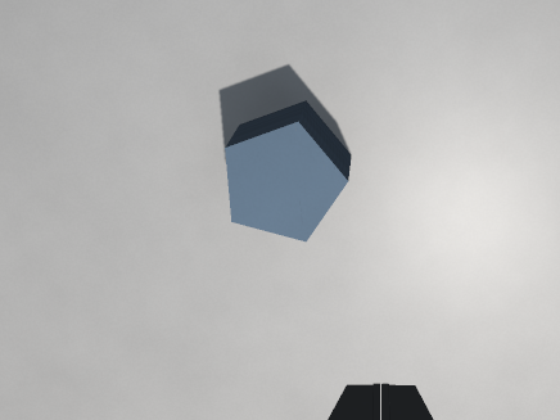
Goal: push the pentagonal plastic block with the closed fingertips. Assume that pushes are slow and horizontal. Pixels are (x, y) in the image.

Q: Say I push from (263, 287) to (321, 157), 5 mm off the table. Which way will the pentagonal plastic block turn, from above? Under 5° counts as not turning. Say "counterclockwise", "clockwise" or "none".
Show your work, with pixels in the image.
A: In the image, it goes mostly up.
The center of mass is at (286, 169). Projected to the push's height, it's at (289, 161).
The push's line passes right of the center of mass.
Pushing up, right of the center of mass, turns it counterclockwise.
Answer: counterclockwise
